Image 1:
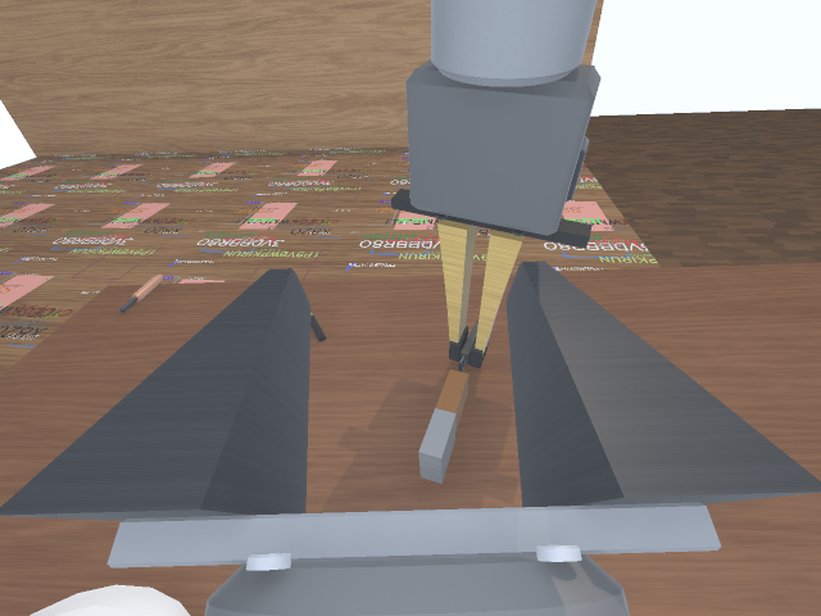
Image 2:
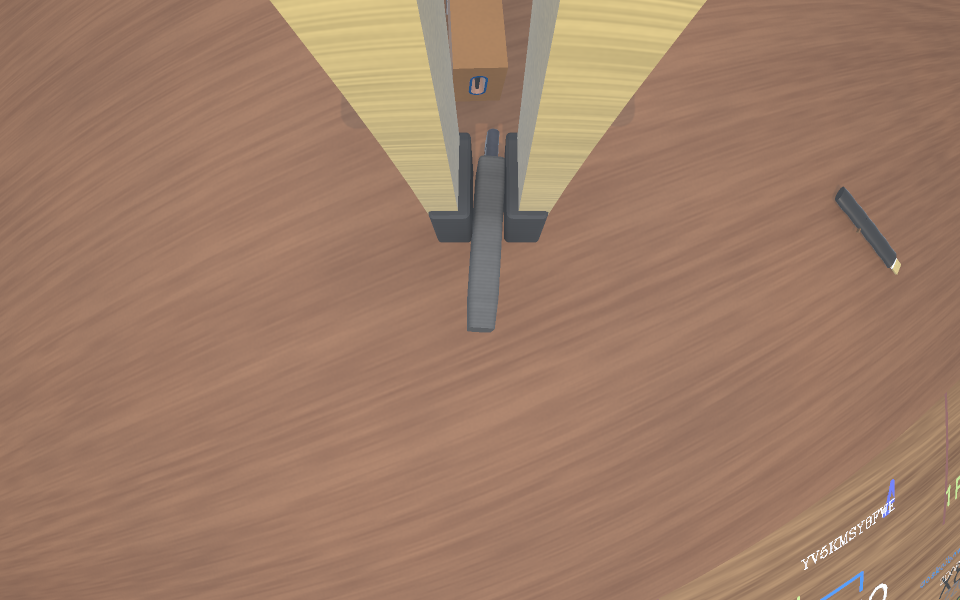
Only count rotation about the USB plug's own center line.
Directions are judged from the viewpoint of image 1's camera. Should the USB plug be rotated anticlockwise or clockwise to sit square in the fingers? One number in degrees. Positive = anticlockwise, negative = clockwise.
-5.2

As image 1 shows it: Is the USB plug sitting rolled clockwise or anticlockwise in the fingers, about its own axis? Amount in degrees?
anticlockwise, 5.2°
